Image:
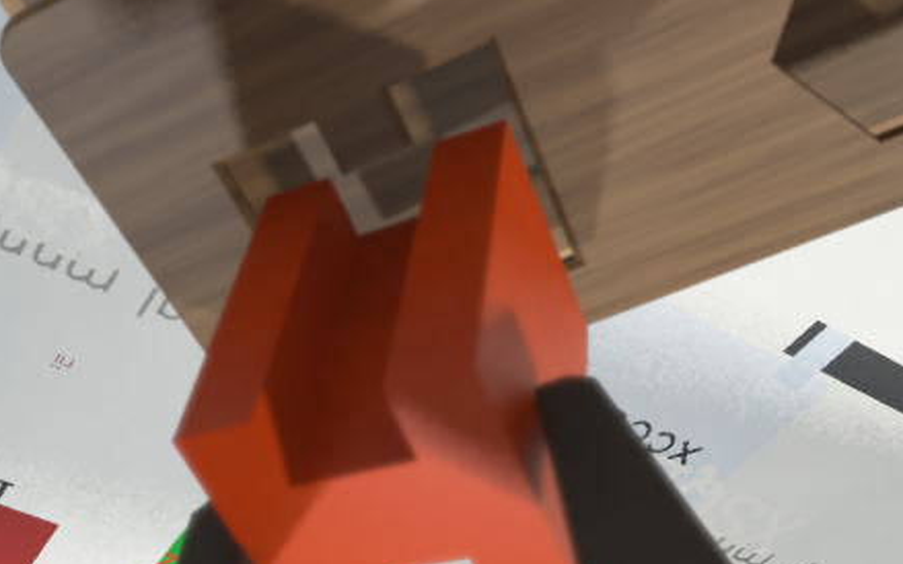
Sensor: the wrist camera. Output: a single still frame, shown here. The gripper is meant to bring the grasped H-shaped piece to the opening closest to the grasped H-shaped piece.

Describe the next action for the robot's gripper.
Tilt the grasped H-shaped piece's back end 13° to the right and 5° away from the viewer, pivoting on its leading end. Move the grasped H-shaped piece 1.5 mm to the left and 2.4 mm toward the viewer. Then push it straight in.
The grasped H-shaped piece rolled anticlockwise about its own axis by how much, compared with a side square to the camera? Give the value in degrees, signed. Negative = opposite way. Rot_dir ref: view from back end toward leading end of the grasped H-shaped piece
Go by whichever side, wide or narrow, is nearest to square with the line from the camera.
30
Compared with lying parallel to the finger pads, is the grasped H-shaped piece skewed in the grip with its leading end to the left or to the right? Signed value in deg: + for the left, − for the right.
-10
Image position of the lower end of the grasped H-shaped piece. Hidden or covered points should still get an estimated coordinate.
(428,263)
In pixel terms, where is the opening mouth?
(405,216)
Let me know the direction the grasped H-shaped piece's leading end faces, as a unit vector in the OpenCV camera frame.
[0.21, -0.64, 0.74]
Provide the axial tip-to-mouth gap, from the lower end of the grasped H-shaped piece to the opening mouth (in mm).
6.6
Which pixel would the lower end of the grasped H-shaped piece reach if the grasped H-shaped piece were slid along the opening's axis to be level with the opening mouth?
(421,230)
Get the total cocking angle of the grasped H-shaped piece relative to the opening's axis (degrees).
14
